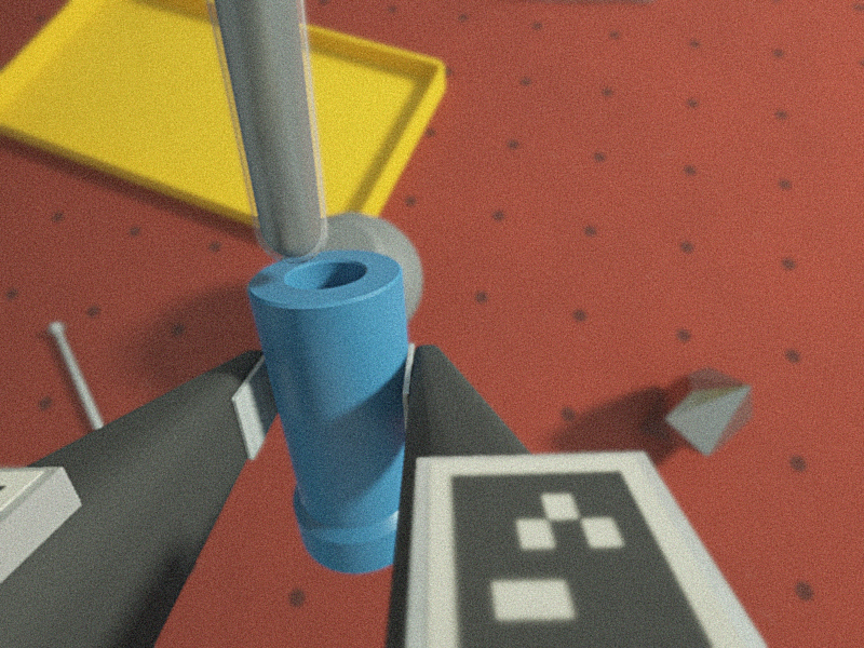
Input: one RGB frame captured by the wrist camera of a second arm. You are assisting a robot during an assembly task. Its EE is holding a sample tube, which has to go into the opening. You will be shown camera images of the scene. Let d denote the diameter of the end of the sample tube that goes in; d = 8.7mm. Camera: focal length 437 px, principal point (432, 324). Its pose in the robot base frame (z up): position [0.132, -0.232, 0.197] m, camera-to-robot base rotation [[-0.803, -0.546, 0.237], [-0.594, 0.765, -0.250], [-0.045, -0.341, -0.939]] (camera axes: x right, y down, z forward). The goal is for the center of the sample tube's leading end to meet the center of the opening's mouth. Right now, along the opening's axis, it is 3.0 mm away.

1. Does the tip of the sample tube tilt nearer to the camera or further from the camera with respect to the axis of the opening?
further
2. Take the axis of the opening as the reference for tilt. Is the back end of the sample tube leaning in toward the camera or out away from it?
toward
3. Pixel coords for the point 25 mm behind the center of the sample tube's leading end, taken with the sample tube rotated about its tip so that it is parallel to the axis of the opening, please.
(253, 33)
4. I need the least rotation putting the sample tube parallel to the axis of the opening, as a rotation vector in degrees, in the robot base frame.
[4, 8, 3]
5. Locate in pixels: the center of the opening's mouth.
(326, 273)
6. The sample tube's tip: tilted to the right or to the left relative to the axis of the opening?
left
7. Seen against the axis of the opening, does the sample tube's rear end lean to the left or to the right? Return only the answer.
right
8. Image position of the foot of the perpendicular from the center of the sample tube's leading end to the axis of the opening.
(323, 252)
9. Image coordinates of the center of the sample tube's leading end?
(296, 259)
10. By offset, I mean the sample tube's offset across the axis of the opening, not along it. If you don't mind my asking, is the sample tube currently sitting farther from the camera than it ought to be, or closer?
closer
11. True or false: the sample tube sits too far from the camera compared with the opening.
False
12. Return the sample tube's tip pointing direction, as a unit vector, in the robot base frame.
[-0.27, 0.50, -0.83]
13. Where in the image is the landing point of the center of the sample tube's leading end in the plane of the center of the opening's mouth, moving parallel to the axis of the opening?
(300, 281)
